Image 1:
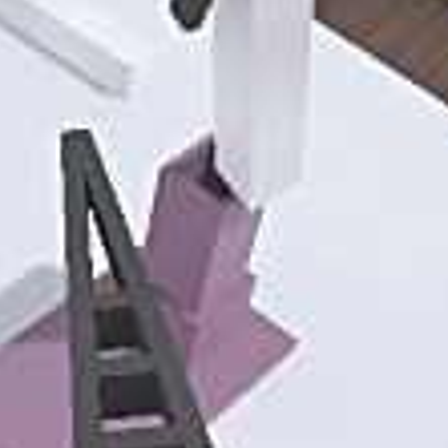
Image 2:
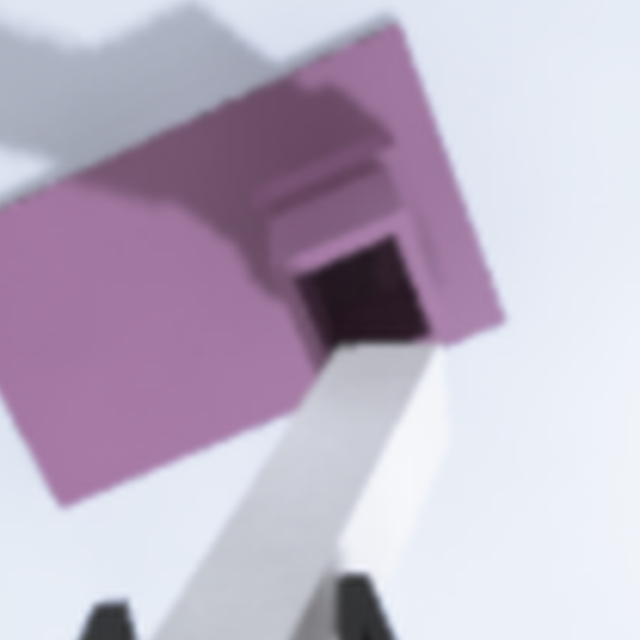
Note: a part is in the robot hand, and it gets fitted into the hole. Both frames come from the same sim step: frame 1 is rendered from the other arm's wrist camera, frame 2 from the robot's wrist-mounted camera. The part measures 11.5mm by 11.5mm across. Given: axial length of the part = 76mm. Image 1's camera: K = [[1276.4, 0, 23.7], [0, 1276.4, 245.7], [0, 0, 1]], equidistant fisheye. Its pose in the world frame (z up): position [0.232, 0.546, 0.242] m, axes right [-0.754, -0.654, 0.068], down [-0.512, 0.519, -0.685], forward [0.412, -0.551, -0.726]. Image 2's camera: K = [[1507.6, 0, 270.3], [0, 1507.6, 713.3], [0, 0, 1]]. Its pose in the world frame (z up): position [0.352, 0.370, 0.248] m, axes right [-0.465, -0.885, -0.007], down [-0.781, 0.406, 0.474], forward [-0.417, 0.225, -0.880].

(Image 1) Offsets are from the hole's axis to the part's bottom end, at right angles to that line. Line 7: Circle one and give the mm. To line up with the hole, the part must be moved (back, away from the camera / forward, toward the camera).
Back, away from the camera, 4.5 mm
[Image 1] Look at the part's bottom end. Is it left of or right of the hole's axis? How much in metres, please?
Right, 0.0078 m
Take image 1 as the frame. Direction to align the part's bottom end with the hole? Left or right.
Left
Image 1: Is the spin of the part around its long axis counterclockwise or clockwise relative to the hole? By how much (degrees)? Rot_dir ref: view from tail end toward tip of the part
Clockwise, 15.9°
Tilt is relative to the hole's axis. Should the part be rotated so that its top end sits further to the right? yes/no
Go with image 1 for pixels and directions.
yes
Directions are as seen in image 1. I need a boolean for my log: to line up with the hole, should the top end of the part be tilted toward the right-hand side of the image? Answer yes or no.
yes
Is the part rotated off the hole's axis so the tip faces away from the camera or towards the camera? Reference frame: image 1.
Away
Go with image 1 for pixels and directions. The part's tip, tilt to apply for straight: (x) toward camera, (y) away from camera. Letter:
x
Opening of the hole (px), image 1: [217, 170]
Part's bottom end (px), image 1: [258, 175]
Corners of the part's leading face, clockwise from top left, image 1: [216, 168], [265, 140], [301, 181], [250, 211]
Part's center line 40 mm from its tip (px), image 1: [260, 38]
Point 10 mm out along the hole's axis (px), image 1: [226, 132]
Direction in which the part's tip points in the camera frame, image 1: [0.14, 0.50, 0.85]
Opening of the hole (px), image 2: [364, 306]
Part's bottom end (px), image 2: [394, 394]
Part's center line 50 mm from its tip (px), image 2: [269, 627]
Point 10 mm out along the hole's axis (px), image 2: [368, 328]
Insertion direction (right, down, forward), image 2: [0.01, -0.47, 0.88]
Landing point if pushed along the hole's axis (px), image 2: [391, 380]
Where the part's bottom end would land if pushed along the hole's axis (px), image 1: [252, 196]
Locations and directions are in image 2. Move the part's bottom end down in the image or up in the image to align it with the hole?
Up
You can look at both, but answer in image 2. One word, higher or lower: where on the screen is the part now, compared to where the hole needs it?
lower
